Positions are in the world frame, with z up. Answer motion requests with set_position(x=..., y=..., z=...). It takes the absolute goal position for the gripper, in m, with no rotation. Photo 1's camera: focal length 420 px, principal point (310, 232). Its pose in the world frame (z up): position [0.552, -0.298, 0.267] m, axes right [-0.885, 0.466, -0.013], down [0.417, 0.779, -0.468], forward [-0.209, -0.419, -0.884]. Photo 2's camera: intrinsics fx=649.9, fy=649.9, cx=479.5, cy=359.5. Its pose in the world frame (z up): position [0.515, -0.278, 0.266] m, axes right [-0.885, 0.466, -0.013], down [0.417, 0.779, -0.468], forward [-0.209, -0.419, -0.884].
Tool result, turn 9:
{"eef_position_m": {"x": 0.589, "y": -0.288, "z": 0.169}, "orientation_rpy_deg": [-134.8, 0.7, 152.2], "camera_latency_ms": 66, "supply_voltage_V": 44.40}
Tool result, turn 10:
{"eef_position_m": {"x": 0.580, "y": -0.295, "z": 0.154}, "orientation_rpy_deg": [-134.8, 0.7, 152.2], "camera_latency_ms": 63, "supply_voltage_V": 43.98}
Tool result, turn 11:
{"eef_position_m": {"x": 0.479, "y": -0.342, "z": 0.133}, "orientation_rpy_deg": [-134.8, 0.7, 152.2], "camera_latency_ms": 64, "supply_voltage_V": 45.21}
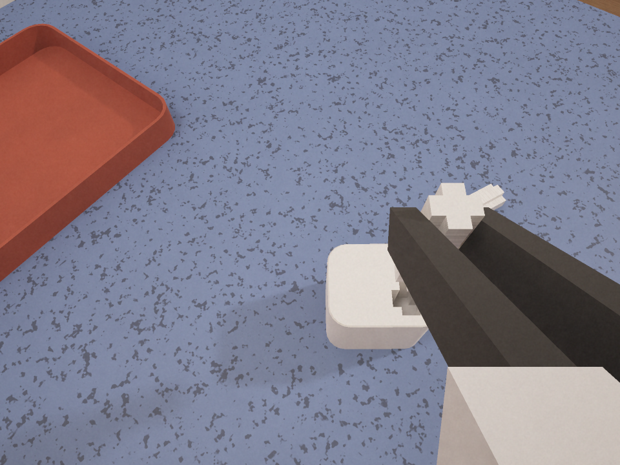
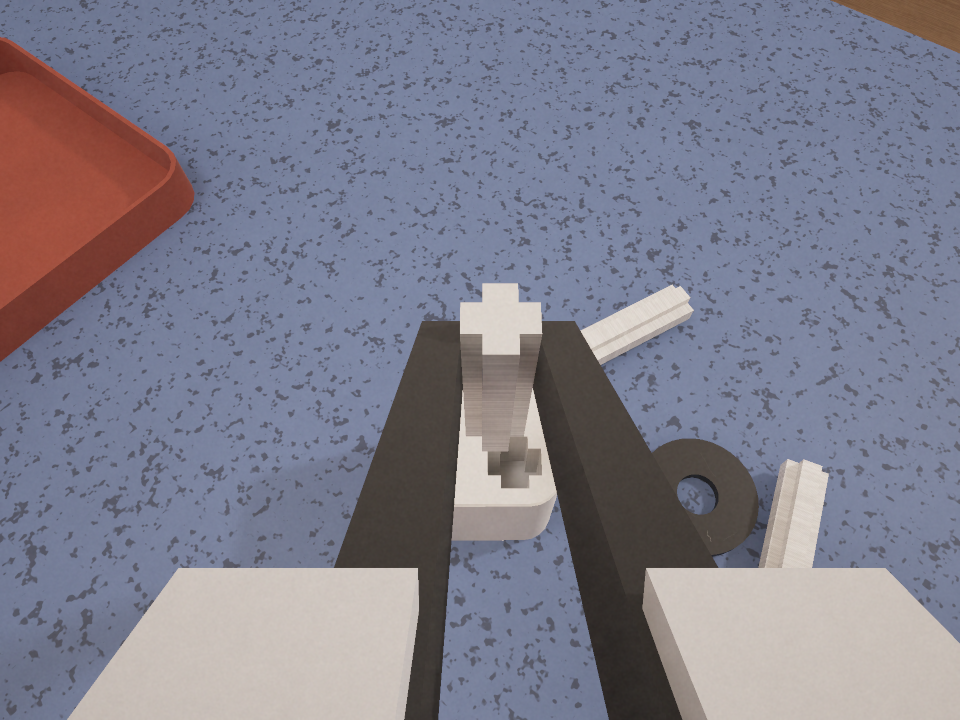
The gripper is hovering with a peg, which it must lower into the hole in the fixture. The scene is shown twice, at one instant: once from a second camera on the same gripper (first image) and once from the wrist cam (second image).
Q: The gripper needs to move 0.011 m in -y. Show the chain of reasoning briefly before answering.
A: Now at {"x": 0.479, "y": -0.342, "z": 0.133}
Move by {"x": 0.000, "y": -0.011, "z": 0.000}
x: 0.479 + 0.000 = 0.479
y: -0.342 - 0.011 = -0.353
z: 0.133 + 0.000 = 0.133
Answer: set_position(x=0.479, y=-0.353, z=0.133)
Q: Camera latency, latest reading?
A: 64 ms
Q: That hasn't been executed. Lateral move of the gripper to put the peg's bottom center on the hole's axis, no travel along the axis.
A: set_position(x=0.471, y=-0.342, z=0.133)
